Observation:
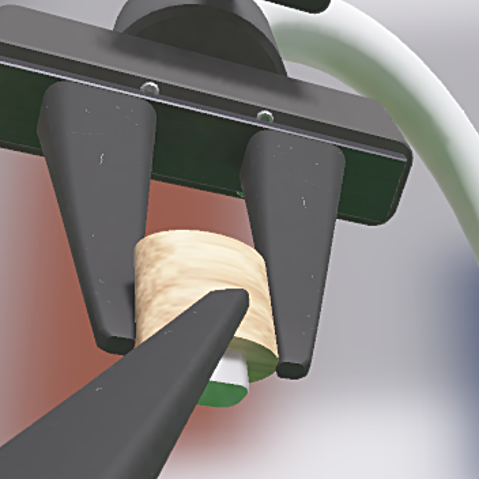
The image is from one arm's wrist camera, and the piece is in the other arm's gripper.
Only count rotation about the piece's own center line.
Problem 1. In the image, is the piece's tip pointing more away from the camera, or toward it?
toward
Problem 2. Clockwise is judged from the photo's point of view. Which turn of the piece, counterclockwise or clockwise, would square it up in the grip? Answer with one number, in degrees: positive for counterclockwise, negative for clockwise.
+13
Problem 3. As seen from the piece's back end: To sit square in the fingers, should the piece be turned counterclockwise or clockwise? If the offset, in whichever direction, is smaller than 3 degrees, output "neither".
clockwise
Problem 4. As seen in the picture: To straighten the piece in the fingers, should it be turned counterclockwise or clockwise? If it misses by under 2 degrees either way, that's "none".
counterclockwise
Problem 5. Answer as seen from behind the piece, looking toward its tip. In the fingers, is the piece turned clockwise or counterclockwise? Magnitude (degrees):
13 degrees counterclockwise
